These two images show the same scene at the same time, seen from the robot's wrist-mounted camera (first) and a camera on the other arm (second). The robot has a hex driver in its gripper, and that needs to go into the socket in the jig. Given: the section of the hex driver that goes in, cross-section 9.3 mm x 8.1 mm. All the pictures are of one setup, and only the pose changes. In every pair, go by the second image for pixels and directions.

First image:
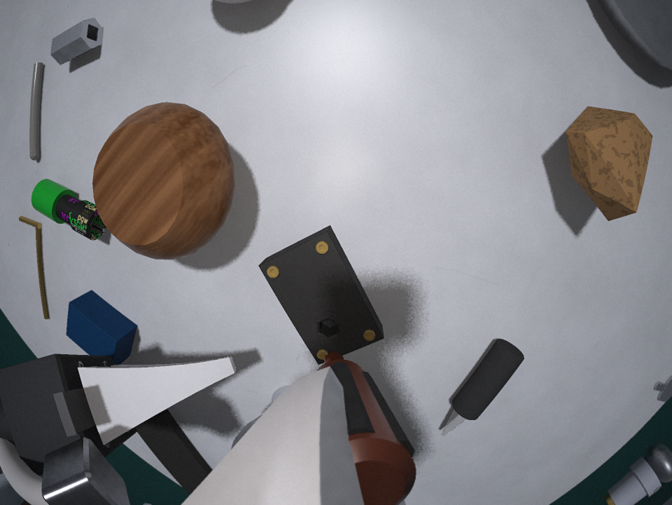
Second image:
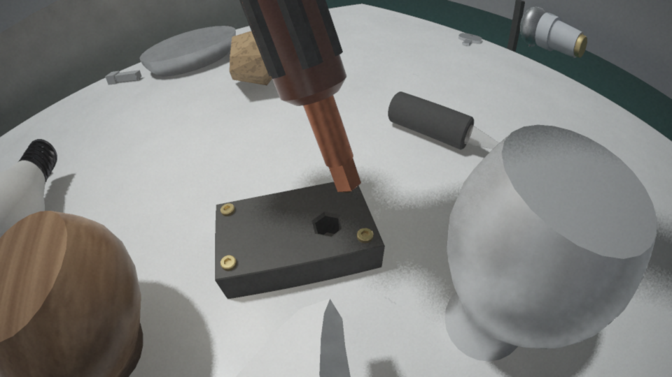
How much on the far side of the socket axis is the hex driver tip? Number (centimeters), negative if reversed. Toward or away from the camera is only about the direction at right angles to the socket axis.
0.18

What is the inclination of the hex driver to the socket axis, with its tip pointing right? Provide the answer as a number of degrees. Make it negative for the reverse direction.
15.5
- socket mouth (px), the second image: (328, 224)
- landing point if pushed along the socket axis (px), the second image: (348, 219)
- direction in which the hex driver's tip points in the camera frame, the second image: [0.31, 0.81, 0.50]

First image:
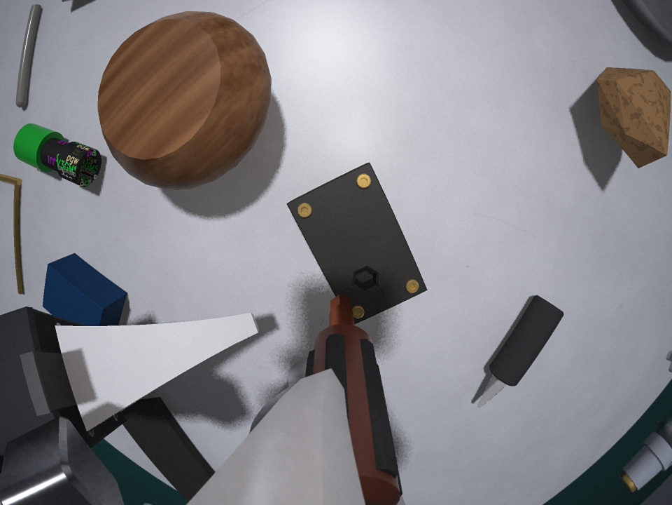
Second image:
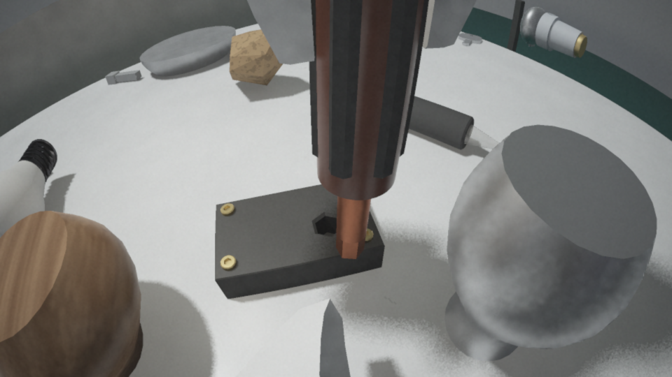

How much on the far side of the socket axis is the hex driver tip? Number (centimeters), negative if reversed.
-1.26

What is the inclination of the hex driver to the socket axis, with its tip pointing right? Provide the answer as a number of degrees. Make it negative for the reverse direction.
-3.0
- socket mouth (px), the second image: (328, 224)
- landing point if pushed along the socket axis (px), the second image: (349, 251)
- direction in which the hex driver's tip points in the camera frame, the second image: [-0.02, 0.71, 0.70]

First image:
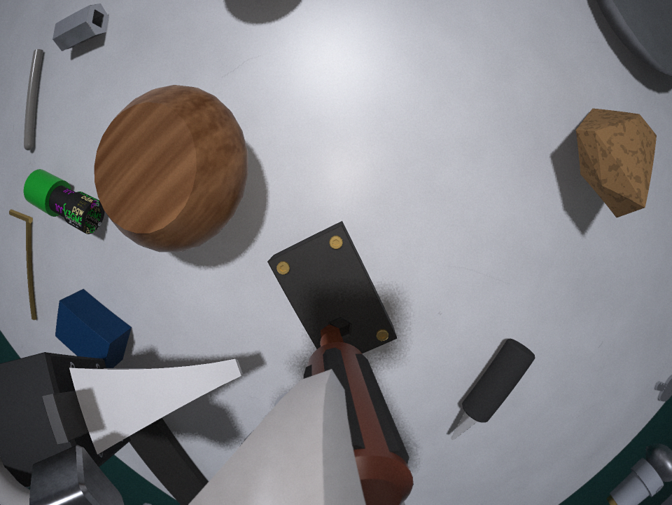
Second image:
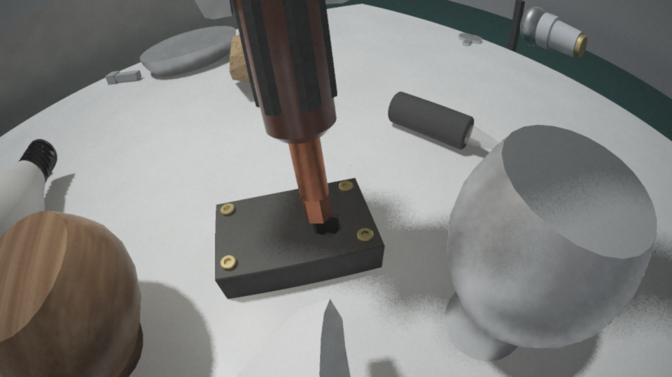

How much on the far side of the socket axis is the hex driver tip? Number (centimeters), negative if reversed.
-0.33

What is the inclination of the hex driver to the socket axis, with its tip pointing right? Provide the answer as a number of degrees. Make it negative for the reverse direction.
3.9
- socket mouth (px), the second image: (328, 224)
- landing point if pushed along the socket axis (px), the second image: (320, 231)
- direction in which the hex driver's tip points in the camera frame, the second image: [0.12, 0.80, 0.59]

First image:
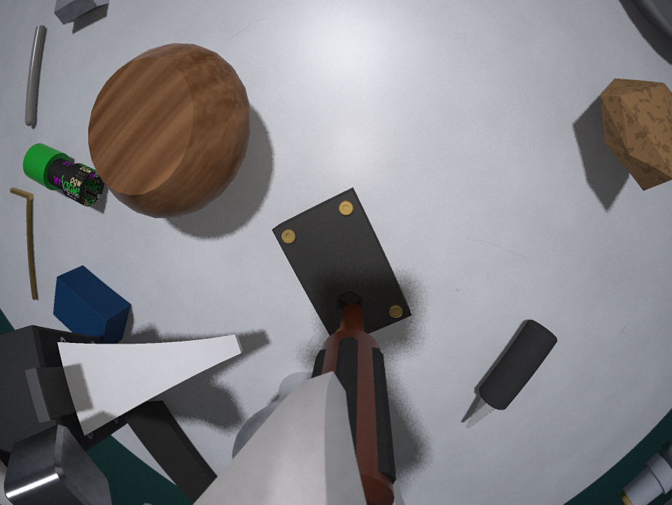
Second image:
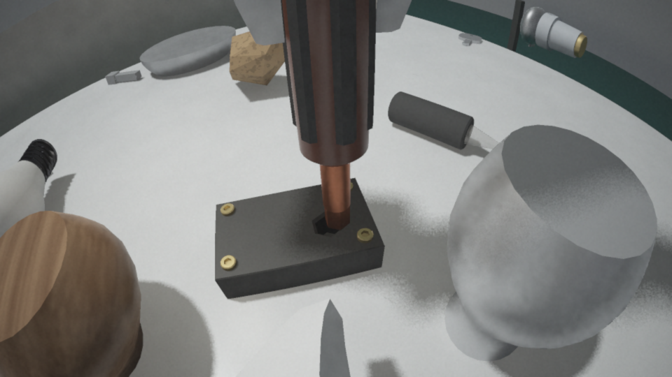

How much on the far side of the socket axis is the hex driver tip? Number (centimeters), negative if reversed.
0.05

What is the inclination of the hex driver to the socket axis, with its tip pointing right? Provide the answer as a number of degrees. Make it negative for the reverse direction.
0.0
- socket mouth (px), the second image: (328, 224)
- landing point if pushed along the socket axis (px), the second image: (337, 222)
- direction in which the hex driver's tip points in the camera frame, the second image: [0.04, 0.72, 0.69]

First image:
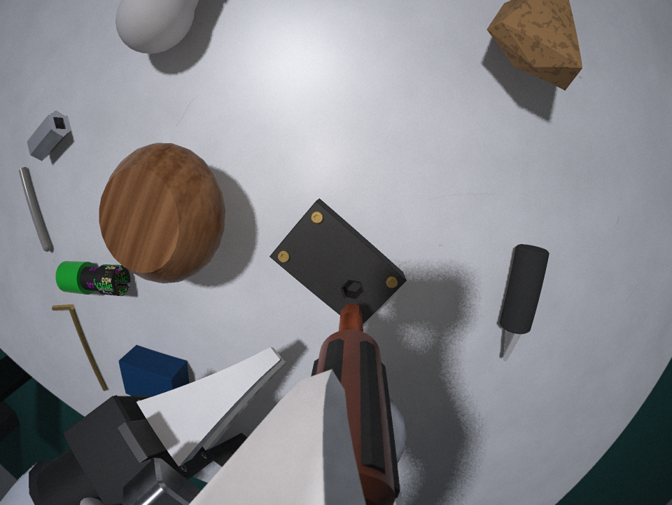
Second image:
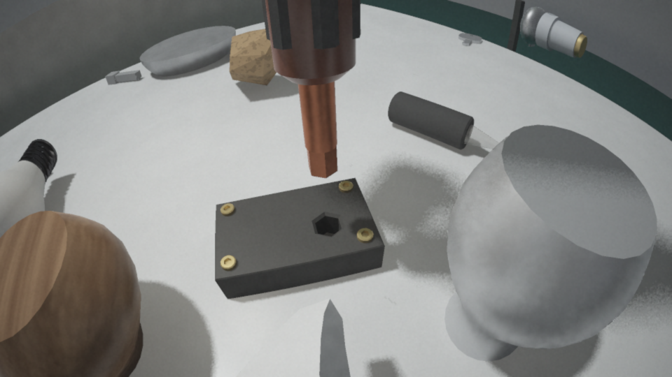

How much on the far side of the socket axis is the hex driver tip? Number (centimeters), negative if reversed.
0.00

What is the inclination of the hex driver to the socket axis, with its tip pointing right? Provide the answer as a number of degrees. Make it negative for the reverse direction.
0.0
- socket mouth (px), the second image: (328, 224)
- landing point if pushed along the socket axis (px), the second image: (327, 224)
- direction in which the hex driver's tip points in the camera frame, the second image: [0.03, 0.72, 0.69]

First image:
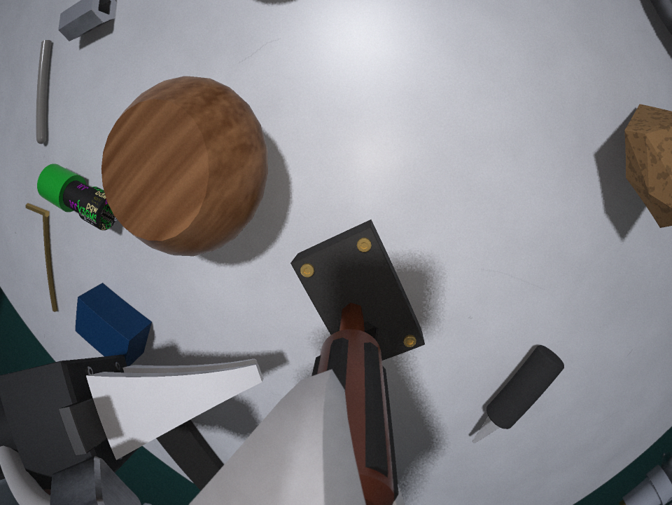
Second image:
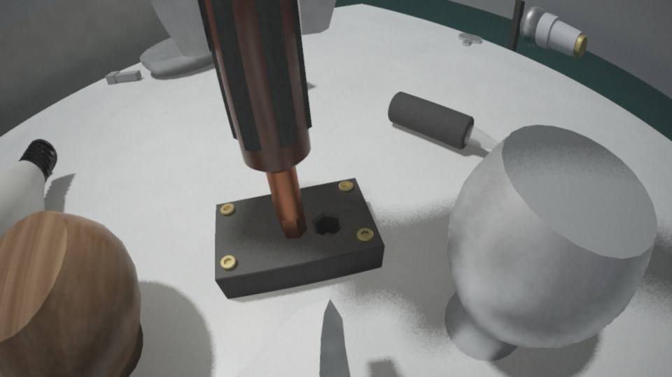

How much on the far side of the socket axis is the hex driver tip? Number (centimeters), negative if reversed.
-0.13

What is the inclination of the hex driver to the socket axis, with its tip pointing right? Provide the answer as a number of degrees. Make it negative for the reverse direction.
1.2
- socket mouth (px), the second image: (328, 224)
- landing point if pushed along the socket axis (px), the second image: (294, 231)
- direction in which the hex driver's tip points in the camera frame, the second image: [0.07, 0.76, 0.65]
